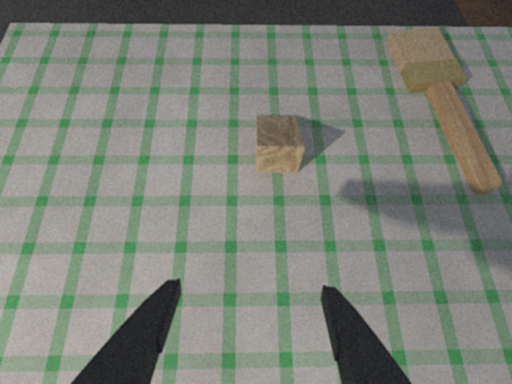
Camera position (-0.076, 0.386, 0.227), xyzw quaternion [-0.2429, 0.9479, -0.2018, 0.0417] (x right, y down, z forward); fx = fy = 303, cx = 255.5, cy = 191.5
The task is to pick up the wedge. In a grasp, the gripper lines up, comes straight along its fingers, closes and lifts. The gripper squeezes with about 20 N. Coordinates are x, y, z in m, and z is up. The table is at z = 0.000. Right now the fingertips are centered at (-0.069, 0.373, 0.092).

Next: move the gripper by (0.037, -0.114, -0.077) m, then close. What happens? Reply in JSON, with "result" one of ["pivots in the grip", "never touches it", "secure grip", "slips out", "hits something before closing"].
{"result": "secure grip"}

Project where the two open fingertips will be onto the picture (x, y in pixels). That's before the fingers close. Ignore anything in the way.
(241, 147) and (315, 150)

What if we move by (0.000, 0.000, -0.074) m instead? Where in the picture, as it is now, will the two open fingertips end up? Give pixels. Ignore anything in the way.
(204, 299) and (296, 303)

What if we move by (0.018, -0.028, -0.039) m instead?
(196, 235) and (298, 240)

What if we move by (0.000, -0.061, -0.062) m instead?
(250, 215) and (337, 219)

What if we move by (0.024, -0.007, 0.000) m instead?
(145, 244) and (278, 250)

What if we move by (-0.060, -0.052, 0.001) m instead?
(356, 246) and (488, 252)

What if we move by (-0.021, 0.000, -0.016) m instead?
(225, 311) and (354, 317)

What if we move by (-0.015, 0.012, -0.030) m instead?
(205, 330) and (327, 335)
